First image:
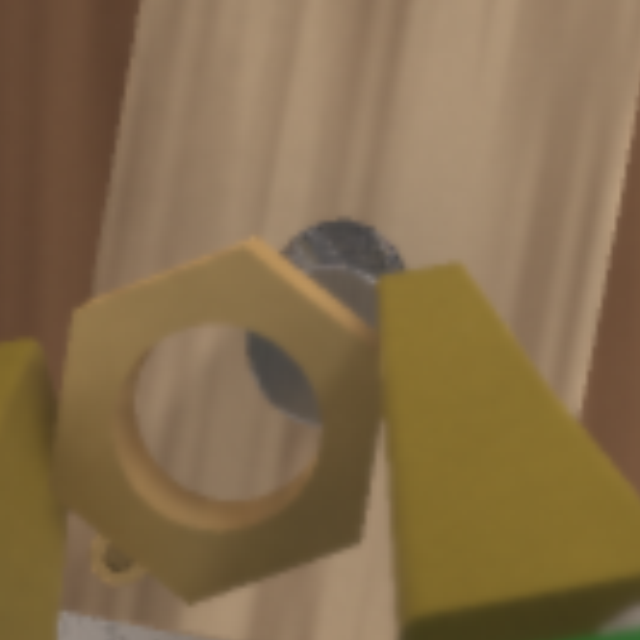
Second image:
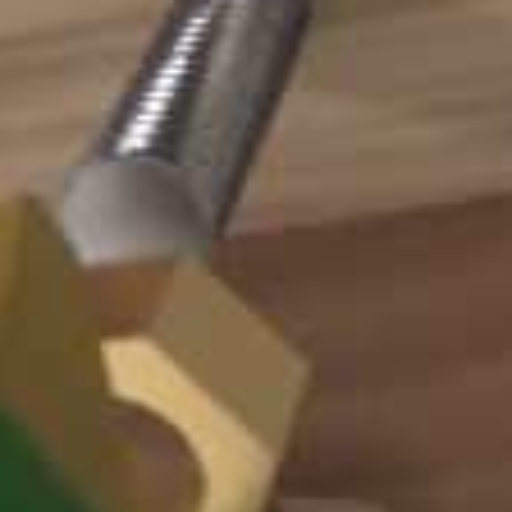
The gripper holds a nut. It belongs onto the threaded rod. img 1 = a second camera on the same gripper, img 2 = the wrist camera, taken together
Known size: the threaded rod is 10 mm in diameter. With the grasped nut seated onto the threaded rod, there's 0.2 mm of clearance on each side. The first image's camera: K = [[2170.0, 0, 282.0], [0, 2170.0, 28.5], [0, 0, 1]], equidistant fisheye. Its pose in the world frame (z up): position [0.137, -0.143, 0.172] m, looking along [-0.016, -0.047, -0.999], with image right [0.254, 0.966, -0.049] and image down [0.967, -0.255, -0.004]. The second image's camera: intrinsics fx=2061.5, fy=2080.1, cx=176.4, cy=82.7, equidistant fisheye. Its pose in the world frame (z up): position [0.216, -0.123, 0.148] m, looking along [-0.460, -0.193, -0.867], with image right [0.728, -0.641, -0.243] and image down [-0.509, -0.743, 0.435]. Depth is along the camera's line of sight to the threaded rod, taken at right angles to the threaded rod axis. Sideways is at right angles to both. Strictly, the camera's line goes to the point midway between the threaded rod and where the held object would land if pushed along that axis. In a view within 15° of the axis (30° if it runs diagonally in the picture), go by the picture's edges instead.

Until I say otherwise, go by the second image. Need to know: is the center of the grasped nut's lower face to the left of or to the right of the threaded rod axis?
Right
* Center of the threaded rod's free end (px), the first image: [327, 346]
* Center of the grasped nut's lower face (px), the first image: [231, 405]
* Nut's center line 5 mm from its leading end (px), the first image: [223, 418]
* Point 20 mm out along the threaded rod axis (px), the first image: [316, 404]
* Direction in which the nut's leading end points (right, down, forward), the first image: [0.06, 0.04, 1.00]
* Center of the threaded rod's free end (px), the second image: [134, 228]
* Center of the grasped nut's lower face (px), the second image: [155, 380]
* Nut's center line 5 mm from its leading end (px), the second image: [130, 433]
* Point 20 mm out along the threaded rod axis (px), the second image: [33, 422]
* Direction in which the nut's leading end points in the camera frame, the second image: [0.26, -0.46, 0.85]
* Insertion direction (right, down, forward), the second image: [0.24, -0.44, 0.87]
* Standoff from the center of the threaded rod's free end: 0.99 cm
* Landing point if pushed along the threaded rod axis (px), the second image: [197, 288]
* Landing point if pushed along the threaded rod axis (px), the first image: [243, 376]
